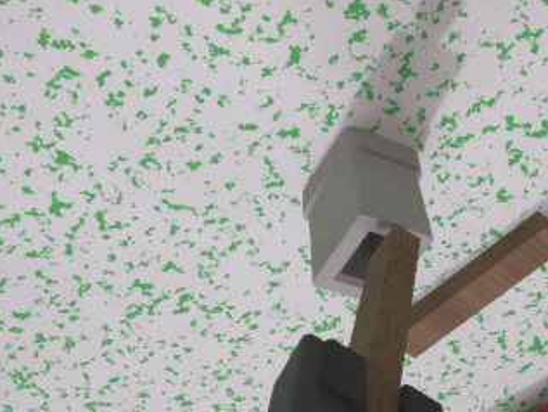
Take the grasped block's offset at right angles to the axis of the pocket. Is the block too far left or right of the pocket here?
right
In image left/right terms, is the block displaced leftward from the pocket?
No
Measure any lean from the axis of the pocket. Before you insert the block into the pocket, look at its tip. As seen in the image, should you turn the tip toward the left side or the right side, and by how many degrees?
The left side, 14 degrees
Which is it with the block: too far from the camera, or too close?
Too close to the camera, 11.6 mm.
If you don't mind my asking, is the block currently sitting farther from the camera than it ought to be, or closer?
closer
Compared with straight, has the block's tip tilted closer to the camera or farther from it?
Farther from the camera.
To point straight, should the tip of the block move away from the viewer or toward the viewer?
toward
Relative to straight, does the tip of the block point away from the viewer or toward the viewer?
away
